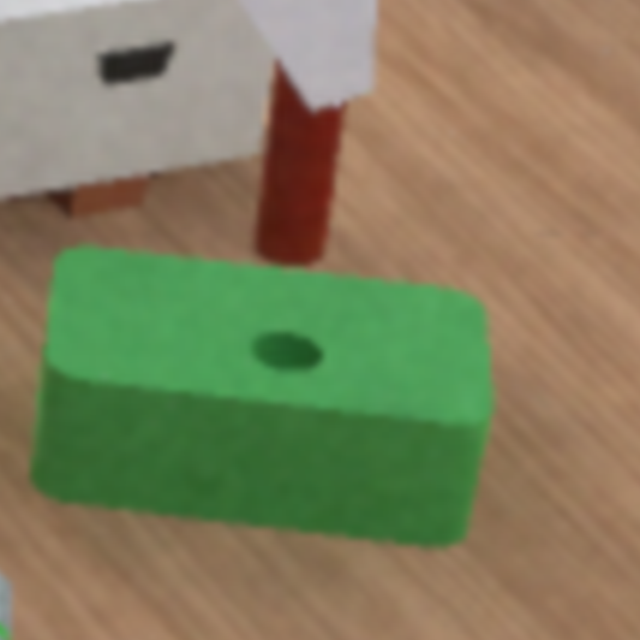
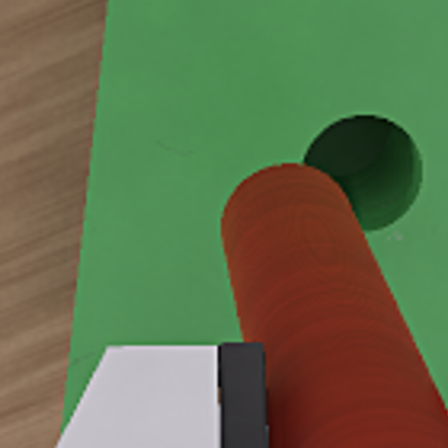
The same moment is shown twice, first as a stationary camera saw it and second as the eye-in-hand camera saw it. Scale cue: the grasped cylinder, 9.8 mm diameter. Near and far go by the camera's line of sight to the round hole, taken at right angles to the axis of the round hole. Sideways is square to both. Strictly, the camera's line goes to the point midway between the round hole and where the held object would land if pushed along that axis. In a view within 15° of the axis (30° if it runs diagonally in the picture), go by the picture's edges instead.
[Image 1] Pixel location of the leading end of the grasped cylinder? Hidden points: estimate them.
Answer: (289, 247)
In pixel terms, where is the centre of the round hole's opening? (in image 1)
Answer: (286, 351)
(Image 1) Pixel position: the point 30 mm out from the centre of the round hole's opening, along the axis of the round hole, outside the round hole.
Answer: (319, 161)
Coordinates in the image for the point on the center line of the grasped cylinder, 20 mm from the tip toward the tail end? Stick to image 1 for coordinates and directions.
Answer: (305, 122)
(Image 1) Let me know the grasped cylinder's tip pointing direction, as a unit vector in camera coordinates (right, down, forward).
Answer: [0.00, 0.82, 0.57]
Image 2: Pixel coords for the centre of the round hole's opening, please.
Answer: (361, 174)
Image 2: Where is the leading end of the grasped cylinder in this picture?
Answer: (286, 226)
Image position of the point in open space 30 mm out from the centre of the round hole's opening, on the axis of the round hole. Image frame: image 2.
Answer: (423, 304)
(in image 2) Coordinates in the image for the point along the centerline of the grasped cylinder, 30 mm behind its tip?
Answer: (349, 414)
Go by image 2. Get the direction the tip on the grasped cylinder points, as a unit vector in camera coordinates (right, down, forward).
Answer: [-0.05, -0.38, 0.92]
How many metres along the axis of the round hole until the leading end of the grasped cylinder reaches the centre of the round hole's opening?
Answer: 0.012 m
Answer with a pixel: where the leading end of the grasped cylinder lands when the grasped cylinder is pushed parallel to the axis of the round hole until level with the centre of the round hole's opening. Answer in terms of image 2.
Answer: (274, 181)
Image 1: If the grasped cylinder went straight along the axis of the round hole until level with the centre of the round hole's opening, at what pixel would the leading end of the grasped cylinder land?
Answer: (276, 323)
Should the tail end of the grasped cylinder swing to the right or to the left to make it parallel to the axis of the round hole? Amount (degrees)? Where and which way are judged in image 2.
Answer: left, 1 degree
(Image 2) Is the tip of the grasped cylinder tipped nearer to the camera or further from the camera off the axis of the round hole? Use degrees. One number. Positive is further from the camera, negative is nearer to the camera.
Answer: -3
